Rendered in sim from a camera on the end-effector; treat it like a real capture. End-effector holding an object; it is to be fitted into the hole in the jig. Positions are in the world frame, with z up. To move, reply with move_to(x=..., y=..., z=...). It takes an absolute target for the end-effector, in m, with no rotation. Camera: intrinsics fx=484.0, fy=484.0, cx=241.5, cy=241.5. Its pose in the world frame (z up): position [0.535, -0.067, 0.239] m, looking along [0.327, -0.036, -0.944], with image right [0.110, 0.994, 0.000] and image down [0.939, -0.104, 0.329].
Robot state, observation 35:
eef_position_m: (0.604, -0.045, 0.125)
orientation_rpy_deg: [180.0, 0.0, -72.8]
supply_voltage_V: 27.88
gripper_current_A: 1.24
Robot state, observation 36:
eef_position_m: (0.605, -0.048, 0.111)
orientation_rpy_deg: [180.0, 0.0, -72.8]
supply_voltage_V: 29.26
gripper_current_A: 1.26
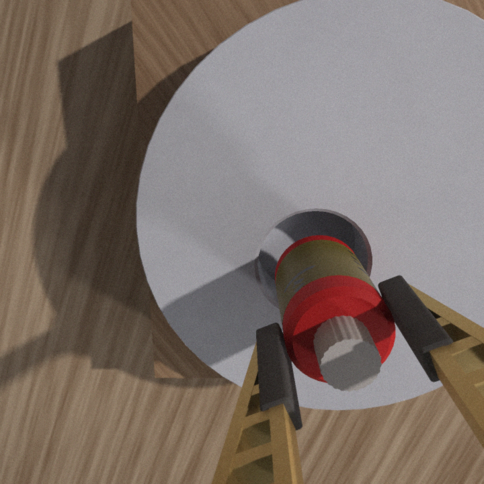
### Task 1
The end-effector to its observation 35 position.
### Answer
move_to(x=0.604, y=-0.045, z=0.125)
